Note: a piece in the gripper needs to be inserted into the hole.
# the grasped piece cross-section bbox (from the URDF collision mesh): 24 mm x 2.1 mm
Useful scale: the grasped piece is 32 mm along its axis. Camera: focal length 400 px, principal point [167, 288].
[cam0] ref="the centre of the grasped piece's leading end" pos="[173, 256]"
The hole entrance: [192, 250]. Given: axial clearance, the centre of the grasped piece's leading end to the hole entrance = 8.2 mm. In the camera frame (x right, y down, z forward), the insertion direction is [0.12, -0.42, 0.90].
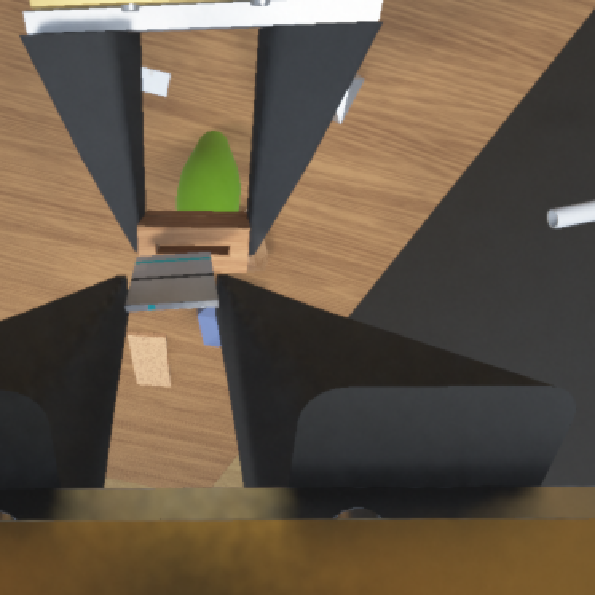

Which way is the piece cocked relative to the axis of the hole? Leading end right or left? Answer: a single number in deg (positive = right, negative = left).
-5

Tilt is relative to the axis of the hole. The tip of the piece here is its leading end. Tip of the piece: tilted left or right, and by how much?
Left by 5°

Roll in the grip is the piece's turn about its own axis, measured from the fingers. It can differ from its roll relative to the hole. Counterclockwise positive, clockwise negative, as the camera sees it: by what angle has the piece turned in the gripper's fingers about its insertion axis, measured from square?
4°

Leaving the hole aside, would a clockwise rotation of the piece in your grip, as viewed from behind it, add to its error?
No

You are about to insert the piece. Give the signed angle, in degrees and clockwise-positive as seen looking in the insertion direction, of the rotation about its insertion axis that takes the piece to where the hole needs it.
+4°

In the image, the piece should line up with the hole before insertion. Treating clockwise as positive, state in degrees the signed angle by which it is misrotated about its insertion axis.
-4°
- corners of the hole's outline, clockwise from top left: [156, 244], [229, 246], [229, 255], [156, 253]
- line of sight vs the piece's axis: 23°
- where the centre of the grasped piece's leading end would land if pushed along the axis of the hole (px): [175, 248]
